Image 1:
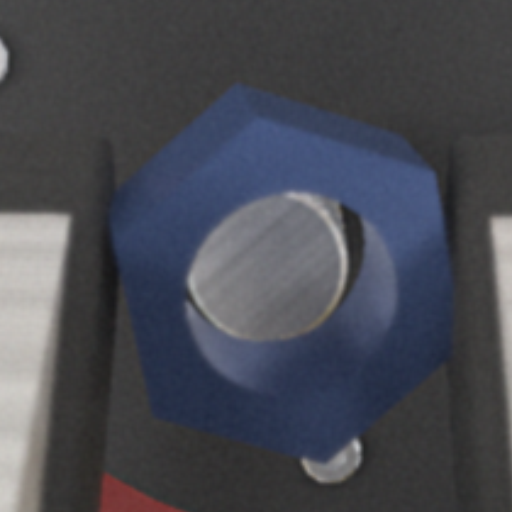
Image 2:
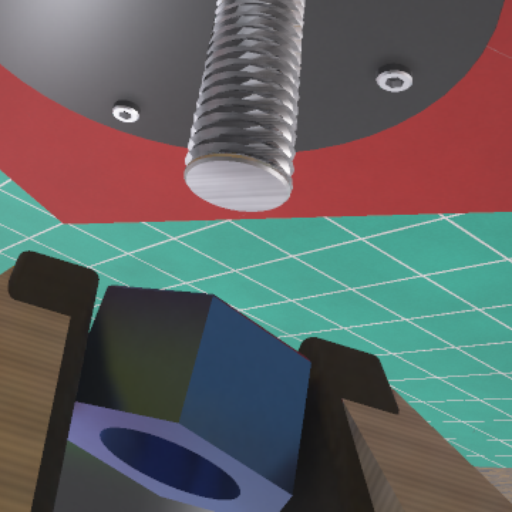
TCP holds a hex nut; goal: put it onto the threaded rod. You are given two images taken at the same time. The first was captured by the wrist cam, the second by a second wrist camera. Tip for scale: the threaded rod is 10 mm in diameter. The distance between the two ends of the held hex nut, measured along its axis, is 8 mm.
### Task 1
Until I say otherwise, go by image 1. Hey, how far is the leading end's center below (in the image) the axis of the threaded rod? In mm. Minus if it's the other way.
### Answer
-4
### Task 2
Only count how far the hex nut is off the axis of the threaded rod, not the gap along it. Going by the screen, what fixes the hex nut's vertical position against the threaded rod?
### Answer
Bring it lower
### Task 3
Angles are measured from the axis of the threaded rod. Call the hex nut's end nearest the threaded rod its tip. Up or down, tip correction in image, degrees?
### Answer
Down 4.9°
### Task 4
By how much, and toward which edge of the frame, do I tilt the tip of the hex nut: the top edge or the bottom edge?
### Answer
4.9° toward the bottom edge
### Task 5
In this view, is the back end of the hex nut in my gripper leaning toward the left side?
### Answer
No
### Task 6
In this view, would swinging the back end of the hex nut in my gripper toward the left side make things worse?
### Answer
No
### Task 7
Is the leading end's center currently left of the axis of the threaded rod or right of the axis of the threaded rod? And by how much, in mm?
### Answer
0 mm
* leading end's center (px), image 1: [269, 247]
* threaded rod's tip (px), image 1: [266, 266]
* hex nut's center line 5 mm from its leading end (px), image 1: [282, 275]
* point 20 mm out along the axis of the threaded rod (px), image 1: [263, 349]
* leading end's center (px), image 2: [200, 343]
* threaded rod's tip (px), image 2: [236, 187]
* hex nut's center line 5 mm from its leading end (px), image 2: [182, 410]
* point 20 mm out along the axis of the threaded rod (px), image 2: [199, 457]
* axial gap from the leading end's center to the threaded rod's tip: 12 mm
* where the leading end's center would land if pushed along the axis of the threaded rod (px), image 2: [221, 202]
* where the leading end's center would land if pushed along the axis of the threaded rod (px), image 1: [270, 207]
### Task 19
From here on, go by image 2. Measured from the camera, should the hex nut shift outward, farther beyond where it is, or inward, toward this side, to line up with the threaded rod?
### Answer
Inward
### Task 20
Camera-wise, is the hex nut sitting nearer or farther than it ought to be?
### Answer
farther
